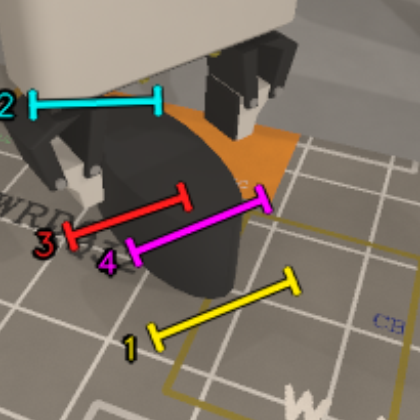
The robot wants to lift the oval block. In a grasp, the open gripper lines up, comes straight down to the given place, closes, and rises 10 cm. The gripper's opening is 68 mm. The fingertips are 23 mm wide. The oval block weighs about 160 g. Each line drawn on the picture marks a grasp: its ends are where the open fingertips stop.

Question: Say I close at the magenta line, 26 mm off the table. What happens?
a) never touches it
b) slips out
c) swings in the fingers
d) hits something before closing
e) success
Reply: e
